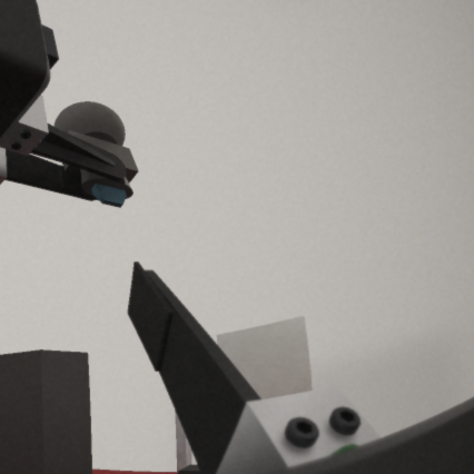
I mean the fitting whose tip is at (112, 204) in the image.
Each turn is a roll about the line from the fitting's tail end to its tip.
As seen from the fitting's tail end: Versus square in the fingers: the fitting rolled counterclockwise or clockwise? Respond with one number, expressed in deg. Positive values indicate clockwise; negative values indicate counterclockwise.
8
